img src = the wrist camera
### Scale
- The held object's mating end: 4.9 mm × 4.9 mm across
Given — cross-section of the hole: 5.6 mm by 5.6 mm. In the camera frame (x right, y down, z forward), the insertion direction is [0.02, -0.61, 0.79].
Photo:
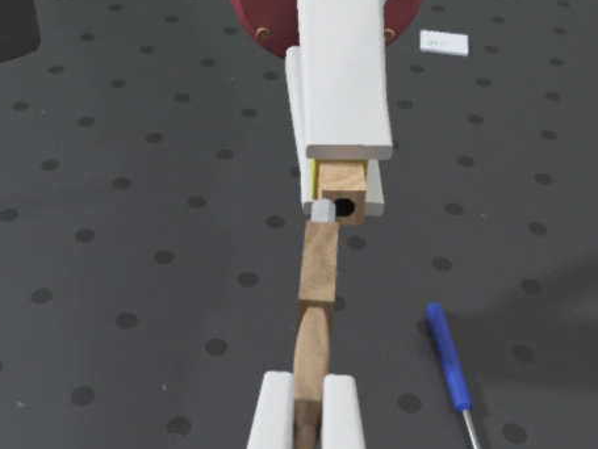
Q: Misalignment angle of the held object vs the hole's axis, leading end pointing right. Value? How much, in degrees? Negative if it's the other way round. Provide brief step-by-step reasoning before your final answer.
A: Leading end at (323, 207)
50 mm back along its center line: (309, 390)
If it were straight, that would be at (338, 390)
The difference has a component of 28.4 px left
At about 6.01 px/mm, that's 28.4 / 6.01 = 4.7 mm
Its tail end leans asin(4.7 / 50) = 5° that way, so its leading end points right
So: 5
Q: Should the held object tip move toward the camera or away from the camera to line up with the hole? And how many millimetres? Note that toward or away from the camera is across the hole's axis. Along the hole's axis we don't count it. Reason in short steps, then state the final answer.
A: Leading end at (323, 207), hole at (342, 207)
Gap along the axis ≈ 14.5 mm
Pushed straight in, it lands at (320, 169)
Its miss has a component of 40.6 px toward the camera
Scale that way ≈ 3.46 px/mm
Offset = 40.6 / 3.46 = 11.7 mm
So: 11.7 mm away
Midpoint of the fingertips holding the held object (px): (307, 416)
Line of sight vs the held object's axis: 38 degrees
